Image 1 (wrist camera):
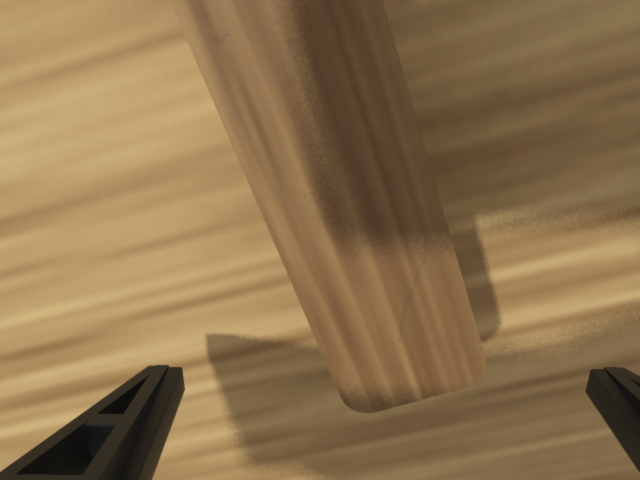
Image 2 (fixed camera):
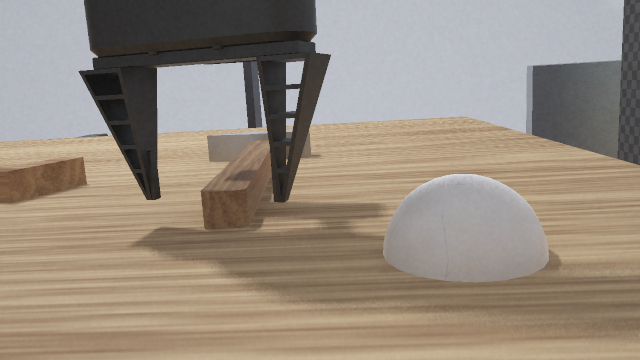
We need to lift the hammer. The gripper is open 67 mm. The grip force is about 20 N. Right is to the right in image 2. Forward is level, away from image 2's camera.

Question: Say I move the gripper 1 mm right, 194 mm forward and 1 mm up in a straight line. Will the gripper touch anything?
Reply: No
